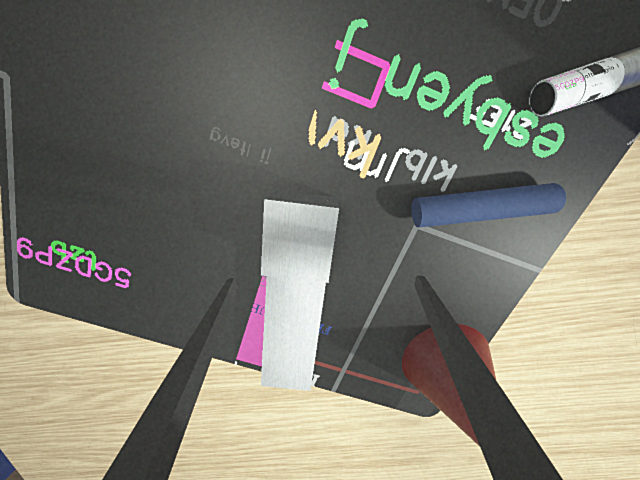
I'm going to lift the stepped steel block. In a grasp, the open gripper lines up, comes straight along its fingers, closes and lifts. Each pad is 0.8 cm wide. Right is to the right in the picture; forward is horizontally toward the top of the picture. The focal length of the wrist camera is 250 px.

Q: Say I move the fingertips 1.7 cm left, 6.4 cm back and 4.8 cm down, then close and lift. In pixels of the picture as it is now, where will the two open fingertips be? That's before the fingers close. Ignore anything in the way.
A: (243, 327) and (359, 325)

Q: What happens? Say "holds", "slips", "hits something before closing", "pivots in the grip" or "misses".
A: pivots in the grip

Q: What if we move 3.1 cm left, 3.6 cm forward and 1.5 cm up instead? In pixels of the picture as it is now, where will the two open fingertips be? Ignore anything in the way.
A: (134, 219) and (359, 215)

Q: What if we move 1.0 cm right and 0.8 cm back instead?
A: (258, 297) and (434, 294)

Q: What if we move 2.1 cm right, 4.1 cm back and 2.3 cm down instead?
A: (288, 322) and (427, 321)

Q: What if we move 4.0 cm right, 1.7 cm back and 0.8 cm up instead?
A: (317, 323) and (501, 321)
